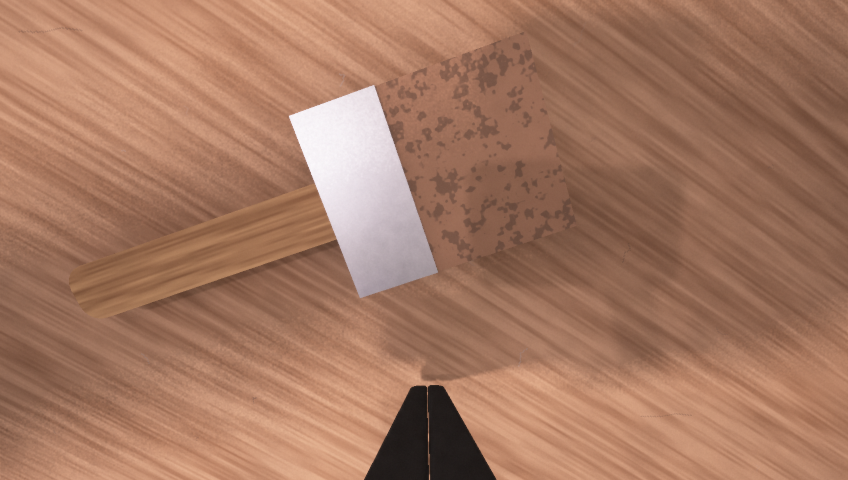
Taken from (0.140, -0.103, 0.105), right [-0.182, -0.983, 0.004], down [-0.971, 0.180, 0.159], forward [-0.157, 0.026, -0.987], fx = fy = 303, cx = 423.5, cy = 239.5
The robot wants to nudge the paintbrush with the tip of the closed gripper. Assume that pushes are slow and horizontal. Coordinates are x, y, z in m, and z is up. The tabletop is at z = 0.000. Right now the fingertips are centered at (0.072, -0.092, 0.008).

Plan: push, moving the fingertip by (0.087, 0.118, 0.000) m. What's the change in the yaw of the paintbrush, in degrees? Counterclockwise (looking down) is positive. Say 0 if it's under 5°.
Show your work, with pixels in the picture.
The push goes from (427, 391) to (11, 208).
In the picture, it goes mostly left.
The center of mass is at (359, 200).
The push's line passes below the center of mass.
Pushing left, below the center of mass, turns it clockwise.
Answer: -17

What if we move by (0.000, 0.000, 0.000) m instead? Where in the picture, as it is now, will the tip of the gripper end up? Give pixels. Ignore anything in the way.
(427, 391)

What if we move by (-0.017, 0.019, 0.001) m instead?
(384, 445)
